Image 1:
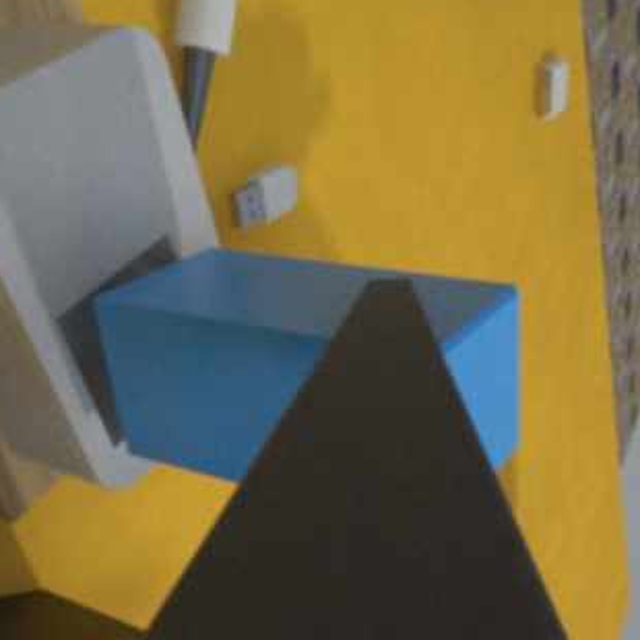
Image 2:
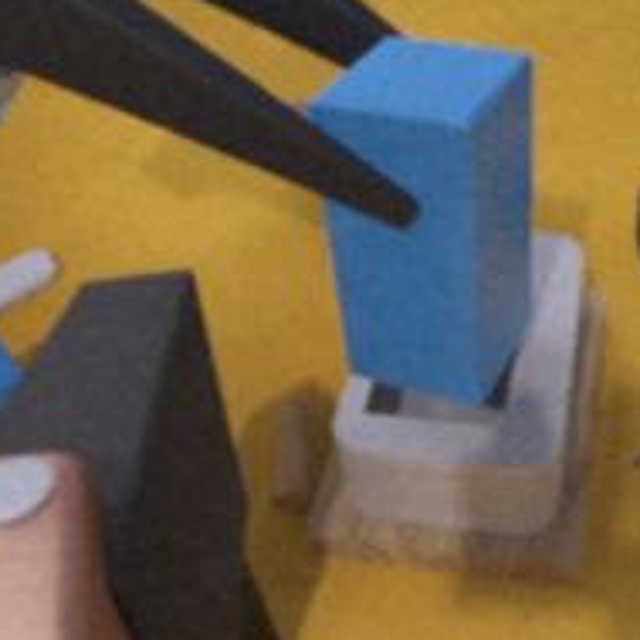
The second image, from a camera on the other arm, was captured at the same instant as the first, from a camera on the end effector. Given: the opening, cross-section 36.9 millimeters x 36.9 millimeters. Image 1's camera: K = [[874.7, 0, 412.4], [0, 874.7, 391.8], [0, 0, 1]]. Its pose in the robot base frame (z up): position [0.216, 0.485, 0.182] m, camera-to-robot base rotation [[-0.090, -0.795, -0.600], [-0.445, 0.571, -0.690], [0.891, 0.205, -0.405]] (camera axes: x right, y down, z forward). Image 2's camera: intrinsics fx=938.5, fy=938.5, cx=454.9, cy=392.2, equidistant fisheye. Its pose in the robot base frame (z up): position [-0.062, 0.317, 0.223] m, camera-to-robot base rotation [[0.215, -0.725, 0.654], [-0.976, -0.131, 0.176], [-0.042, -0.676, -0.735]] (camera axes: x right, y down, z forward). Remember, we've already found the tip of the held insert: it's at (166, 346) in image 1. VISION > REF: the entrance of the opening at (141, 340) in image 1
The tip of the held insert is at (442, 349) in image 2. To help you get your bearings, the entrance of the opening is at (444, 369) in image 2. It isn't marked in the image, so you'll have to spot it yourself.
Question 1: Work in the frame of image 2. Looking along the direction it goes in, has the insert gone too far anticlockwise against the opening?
No

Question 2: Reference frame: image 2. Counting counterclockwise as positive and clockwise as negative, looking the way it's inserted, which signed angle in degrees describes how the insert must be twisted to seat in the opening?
13.3°

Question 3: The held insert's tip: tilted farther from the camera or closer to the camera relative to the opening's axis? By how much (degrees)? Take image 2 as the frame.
Closer, 3.2°

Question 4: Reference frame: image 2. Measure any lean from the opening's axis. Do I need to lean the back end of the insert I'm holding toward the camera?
Yes.

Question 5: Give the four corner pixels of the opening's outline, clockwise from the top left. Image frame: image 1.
(55, 319), (167, 232), (208, 357), (114, 449)

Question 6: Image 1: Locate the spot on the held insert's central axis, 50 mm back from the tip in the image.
(351, 382)

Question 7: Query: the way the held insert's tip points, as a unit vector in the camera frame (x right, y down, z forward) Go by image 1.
[-0.88, -0.17, 0.45]

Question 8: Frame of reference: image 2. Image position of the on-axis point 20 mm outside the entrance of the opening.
(440, 315)

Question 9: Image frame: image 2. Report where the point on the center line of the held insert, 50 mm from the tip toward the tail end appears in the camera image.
(431, 188)

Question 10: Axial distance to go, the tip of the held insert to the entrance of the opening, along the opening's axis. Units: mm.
7.6 mm

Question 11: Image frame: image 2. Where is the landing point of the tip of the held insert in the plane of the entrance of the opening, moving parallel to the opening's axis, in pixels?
(444, 369)

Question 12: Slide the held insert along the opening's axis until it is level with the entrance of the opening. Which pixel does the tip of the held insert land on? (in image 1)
(141, 340)

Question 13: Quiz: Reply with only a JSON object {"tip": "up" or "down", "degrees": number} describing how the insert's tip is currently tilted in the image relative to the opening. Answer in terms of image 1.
{"tip": "down", "degrees": 1.9}

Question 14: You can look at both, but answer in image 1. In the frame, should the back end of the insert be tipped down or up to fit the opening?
down
